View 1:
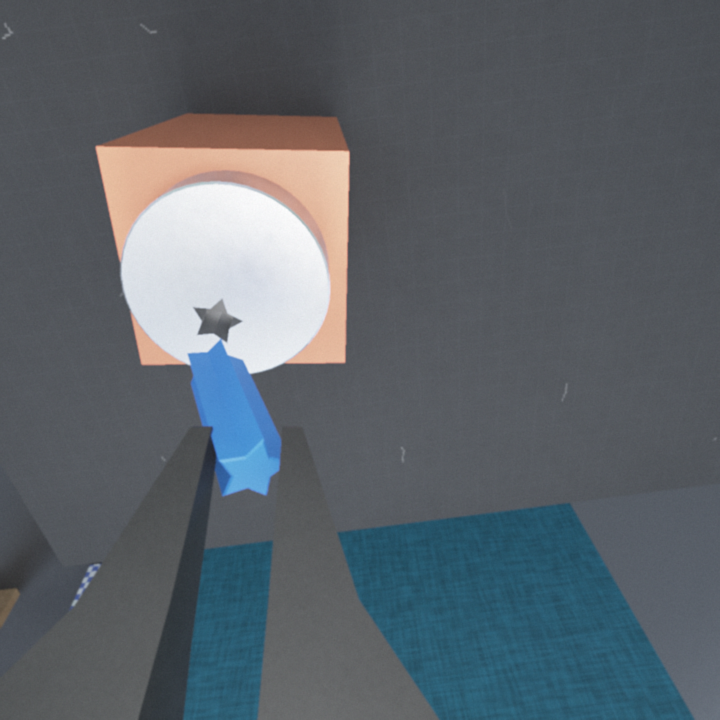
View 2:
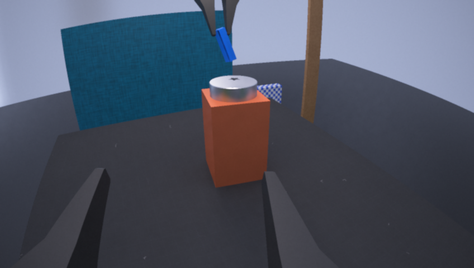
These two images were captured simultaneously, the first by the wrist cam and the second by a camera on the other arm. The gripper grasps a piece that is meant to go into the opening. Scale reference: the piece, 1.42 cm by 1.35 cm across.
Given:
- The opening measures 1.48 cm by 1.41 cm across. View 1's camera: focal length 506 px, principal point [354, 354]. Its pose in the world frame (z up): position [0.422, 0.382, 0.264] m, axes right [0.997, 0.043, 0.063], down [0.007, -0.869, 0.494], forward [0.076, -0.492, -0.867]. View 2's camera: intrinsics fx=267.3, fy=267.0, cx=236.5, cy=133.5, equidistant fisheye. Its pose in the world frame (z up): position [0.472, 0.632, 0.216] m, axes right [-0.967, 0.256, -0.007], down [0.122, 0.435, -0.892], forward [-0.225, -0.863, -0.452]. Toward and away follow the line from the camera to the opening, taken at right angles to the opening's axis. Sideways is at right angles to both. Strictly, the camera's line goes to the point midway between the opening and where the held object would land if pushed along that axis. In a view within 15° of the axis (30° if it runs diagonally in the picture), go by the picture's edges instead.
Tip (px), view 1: [213, 363]
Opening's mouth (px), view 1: [216, 321]
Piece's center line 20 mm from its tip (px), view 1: [229, 407]
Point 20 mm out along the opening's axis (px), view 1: [203, 355]
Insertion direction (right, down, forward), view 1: [-0.06, -0.49, 0.87]
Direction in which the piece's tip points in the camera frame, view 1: [-0.40, -0.47, 0.79]
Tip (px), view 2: [231, 60]
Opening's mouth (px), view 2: [234, 78]
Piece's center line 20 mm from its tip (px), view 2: [225, 45]
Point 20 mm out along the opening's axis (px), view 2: [234, 63]
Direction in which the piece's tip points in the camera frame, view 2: [0.33, 0.80, 0.50]
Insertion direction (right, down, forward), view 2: [0.01, 0.89, 0.45]
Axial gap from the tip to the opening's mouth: 24.2 mm
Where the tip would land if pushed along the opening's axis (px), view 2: [231, 79]
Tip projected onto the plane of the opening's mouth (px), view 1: [228, 321]
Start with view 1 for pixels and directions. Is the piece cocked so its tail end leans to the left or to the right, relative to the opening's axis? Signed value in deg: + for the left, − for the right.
-18
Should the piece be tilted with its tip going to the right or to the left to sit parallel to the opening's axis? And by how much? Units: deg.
Right, 18 deg
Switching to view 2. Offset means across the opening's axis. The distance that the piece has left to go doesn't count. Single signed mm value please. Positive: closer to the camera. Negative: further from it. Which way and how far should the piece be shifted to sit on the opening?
-0.7
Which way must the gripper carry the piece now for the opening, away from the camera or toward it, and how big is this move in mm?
Away from the camera, 0.7 mm.
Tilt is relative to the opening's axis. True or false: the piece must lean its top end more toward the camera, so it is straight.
False
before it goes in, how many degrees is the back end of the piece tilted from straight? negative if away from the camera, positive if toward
+5°
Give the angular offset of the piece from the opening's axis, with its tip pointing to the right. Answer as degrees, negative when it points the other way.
19
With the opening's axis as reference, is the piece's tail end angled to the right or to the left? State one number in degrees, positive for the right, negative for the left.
-19
